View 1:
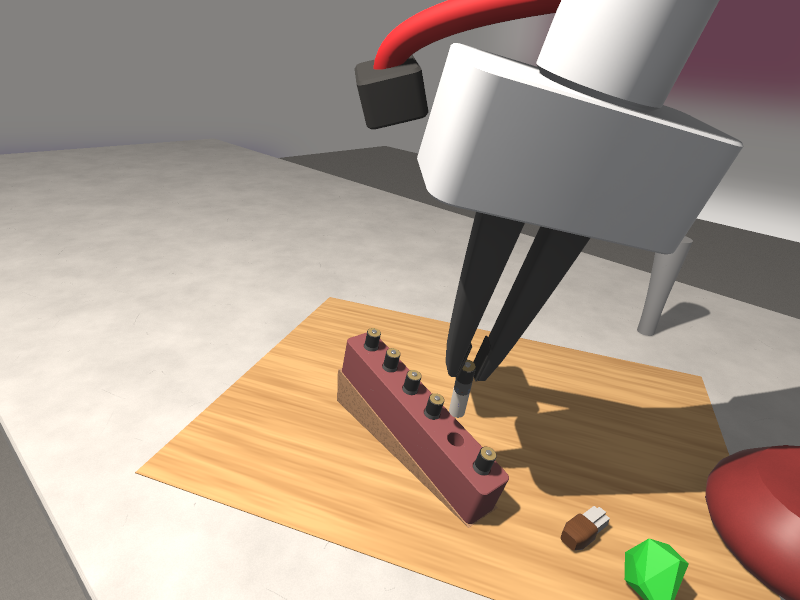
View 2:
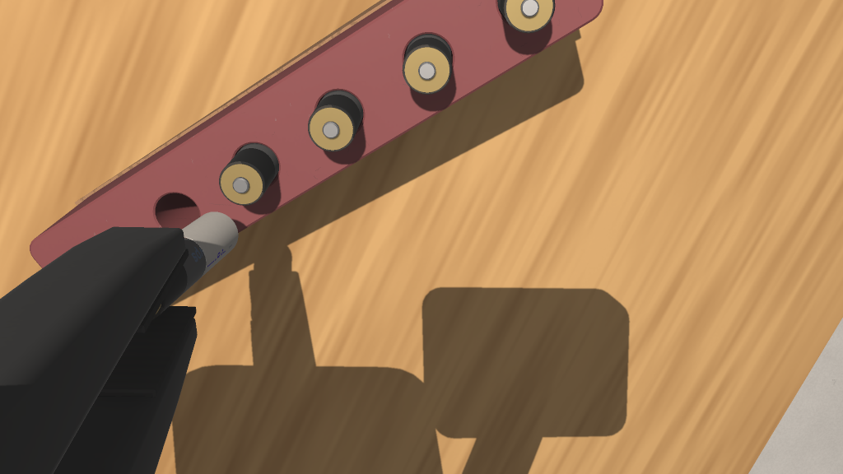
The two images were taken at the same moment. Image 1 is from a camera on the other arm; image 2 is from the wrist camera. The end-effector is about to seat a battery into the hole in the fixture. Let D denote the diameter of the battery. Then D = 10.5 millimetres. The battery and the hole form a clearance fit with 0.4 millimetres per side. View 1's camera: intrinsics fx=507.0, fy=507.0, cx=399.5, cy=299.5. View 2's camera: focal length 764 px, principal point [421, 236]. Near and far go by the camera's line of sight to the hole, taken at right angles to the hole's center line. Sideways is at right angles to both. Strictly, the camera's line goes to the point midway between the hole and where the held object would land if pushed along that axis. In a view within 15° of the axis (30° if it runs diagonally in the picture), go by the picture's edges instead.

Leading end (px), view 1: [456, 411]
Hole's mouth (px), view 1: [455, 438]
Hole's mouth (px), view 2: [176, 214]
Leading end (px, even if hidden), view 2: [216, 233]
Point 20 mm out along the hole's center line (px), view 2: [148, 246]
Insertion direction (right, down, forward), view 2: [0.03, -0.38, 0.92]
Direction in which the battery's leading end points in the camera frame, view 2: [0.07, -0.26, 0.96]
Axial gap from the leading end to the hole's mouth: 1.13 cm
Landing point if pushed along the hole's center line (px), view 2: [229, 216]
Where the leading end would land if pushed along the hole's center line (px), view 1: [452, 422]
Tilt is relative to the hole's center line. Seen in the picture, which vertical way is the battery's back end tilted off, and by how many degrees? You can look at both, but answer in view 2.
Up, 7.1°
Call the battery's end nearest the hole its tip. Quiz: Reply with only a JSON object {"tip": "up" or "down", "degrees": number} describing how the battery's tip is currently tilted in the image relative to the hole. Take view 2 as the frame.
{"tip": "down", "degrees": 7.1}
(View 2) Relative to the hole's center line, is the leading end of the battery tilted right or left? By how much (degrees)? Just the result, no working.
2.6° right
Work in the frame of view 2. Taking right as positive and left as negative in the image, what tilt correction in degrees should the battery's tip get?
-2.6°
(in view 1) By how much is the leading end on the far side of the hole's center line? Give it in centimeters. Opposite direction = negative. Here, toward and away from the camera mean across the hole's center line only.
1.18
